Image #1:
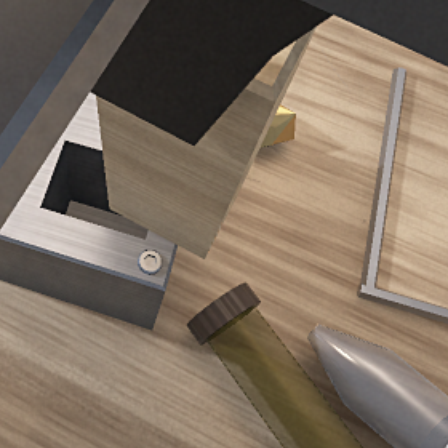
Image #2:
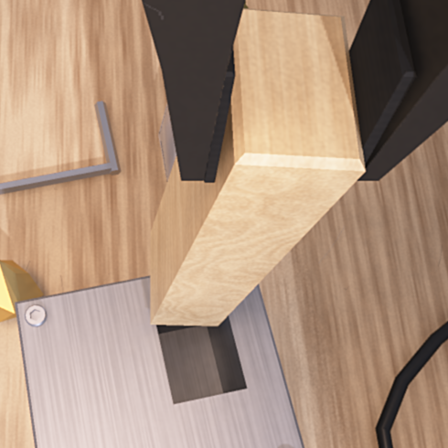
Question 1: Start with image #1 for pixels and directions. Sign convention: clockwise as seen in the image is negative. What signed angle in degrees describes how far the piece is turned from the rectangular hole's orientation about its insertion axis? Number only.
-12

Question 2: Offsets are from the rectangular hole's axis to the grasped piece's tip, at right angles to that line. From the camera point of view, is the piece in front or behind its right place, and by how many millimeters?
In front, 2.4 mm

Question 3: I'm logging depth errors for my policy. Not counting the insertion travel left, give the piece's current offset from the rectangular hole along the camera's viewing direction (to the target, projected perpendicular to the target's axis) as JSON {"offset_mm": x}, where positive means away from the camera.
{"offset_mm": -2.4}

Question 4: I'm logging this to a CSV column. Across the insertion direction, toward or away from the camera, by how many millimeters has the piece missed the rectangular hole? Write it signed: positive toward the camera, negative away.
2.4

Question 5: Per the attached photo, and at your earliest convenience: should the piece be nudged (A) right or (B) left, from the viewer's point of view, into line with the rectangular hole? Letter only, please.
B

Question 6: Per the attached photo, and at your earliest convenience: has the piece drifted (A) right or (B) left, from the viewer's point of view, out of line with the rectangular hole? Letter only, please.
A

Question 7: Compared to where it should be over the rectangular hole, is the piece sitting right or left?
right

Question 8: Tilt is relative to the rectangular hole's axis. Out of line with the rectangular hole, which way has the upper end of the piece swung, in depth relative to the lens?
Toward the lens

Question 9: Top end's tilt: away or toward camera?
toward

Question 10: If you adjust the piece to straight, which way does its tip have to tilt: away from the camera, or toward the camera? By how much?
Toward the camera, 6 degrees

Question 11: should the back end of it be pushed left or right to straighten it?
right

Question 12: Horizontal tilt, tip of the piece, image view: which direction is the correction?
Left

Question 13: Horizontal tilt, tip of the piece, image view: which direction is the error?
Right
